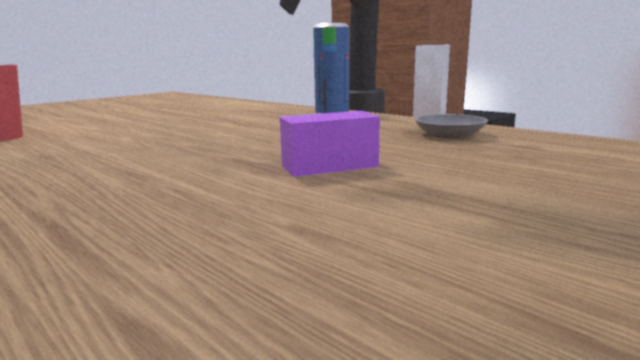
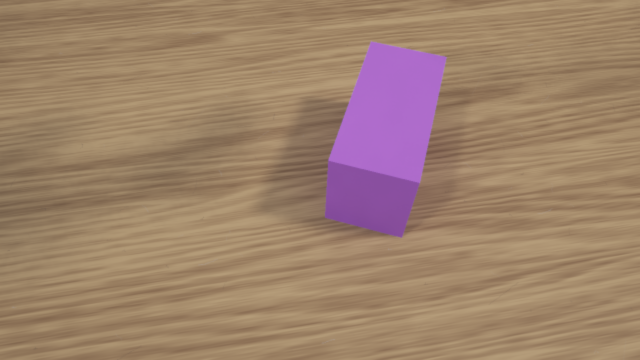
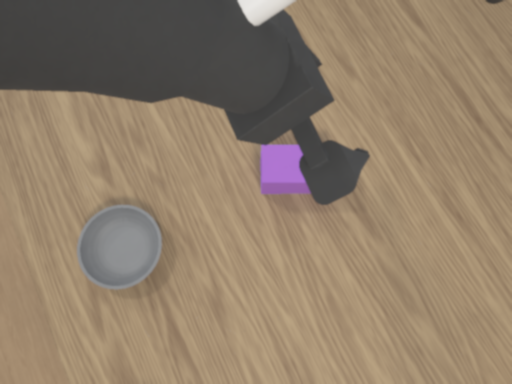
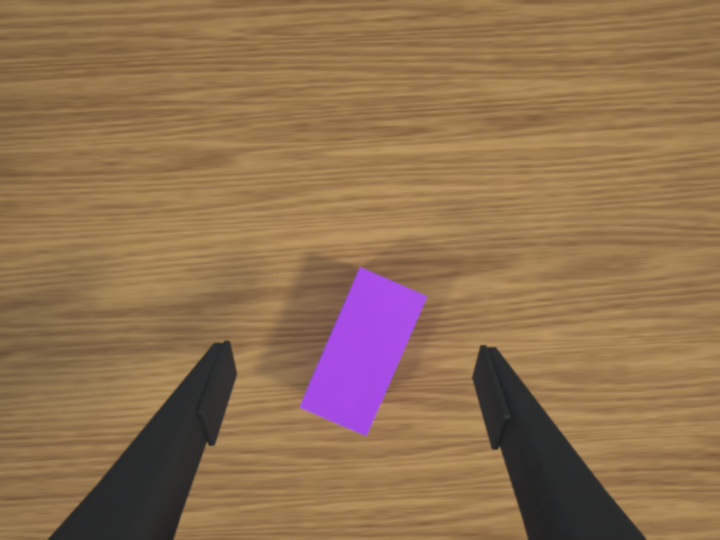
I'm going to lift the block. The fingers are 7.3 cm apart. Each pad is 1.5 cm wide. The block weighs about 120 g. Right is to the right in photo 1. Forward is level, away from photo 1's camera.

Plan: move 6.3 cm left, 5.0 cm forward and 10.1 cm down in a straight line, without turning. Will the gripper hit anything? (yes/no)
yes
